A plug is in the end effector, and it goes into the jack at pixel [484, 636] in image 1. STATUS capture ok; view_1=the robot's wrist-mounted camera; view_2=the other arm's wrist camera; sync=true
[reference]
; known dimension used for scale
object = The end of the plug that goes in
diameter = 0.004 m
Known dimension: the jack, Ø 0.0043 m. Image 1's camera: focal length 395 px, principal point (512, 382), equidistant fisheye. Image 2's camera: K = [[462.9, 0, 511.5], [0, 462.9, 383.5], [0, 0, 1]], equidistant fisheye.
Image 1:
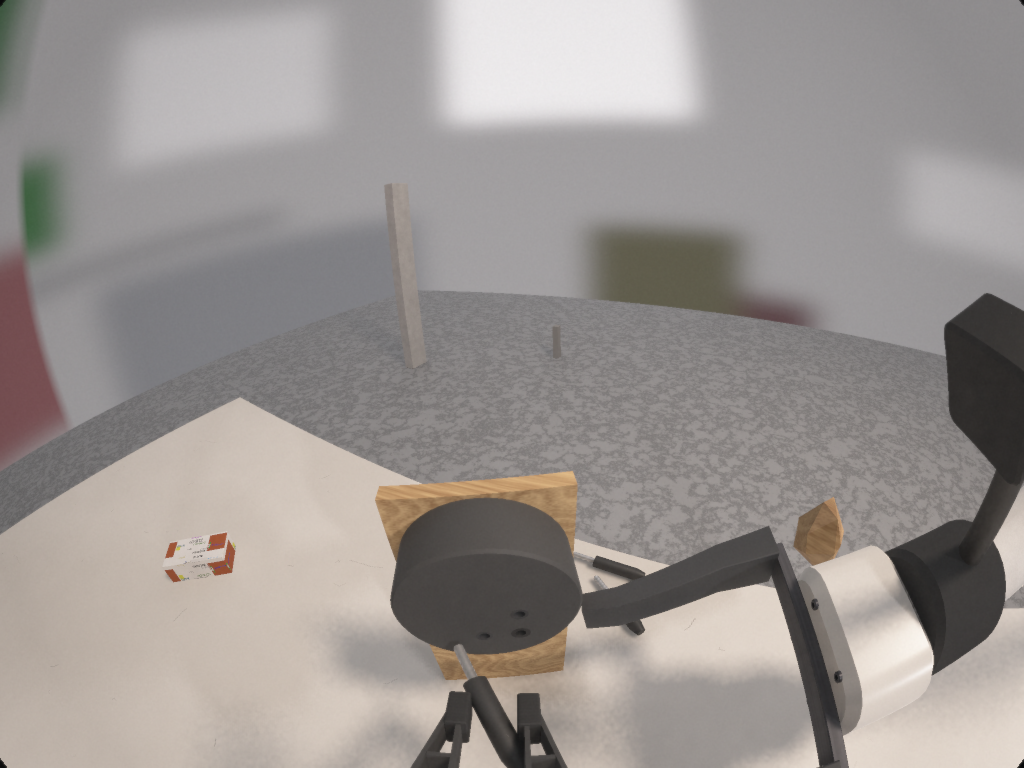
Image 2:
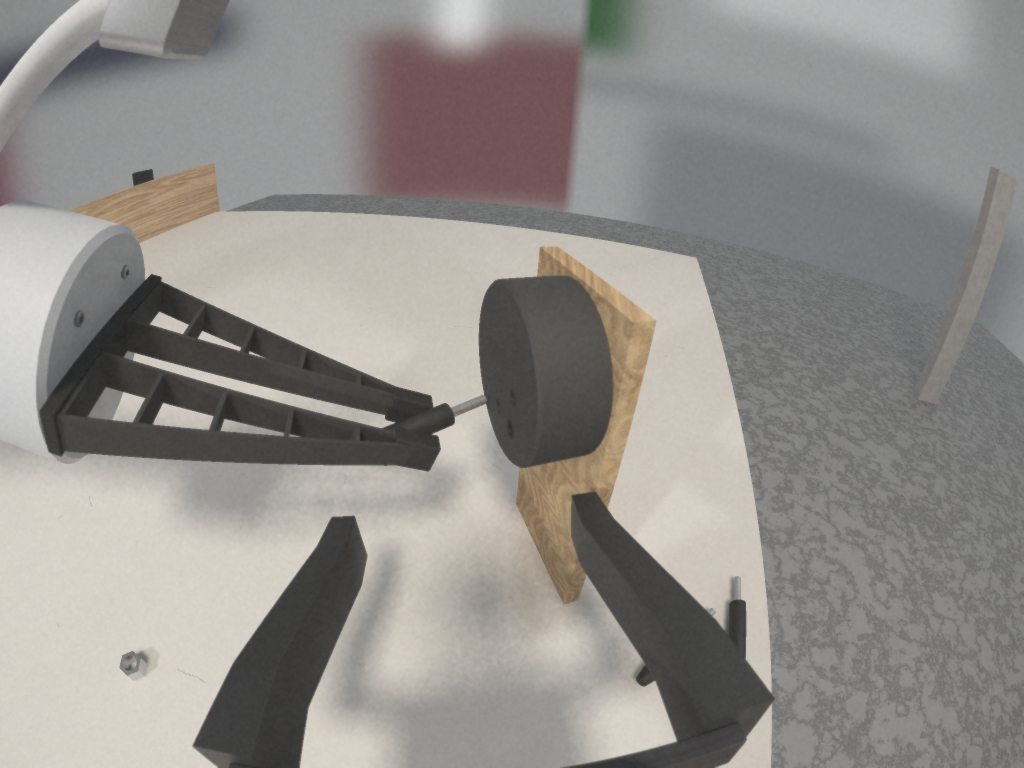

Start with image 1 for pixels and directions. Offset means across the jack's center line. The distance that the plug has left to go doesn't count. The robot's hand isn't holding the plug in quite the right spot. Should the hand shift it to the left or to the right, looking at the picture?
It should shift it to the right.
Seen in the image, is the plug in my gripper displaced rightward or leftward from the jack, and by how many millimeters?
Leftward, 10.6 mm
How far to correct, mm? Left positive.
-10.6 mm
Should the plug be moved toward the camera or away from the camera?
toward the camera
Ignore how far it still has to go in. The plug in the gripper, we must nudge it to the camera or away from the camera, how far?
To the camera, 4.4 mm.
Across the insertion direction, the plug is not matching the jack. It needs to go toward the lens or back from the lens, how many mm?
Toward the lens, 4.4 mm.
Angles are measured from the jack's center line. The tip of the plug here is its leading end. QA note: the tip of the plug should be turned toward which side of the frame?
Right
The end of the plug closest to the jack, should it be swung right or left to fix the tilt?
It should be swung right.
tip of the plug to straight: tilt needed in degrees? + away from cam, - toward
-2°
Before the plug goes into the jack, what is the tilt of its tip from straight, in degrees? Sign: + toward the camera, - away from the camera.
-2°
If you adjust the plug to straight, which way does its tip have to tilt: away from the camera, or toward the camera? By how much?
Toward the camera, 2 degrees
